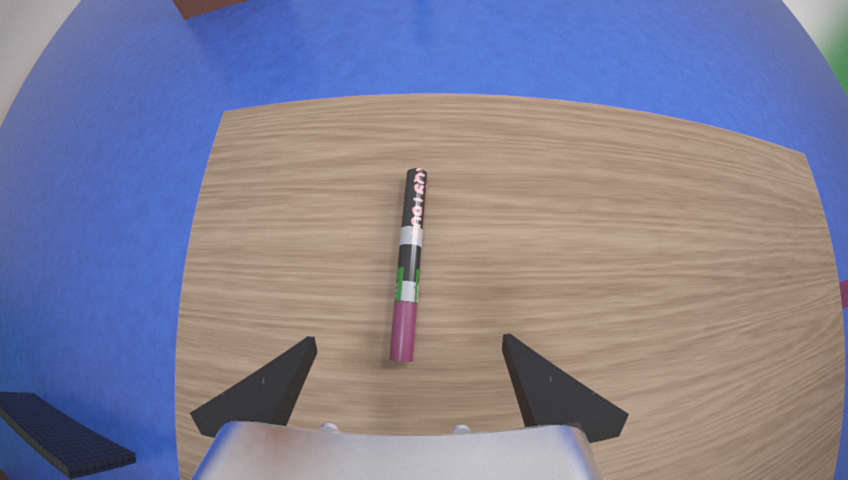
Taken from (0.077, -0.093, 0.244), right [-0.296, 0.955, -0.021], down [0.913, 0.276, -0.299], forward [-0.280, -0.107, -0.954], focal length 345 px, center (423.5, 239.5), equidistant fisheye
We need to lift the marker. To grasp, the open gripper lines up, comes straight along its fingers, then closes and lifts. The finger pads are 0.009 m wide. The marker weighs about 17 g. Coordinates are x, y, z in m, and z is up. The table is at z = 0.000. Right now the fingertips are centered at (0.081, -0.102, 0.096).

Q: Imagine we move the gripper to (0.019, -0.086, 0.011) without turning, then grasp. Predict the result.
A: A finger hits the marker on the way in.

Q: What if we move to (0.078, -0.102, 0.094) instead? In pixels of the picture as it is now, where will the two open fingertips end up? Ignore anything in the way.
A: (319, 338) and (502, 335)

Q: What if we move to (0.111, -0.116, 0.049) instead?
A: (305, 384) and (446, 387)

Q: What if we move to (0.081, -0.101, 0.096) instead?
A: (319, 345) and (505, 342)

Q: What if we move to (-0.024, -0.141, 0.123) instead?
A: (312, 96) and (482, 87)
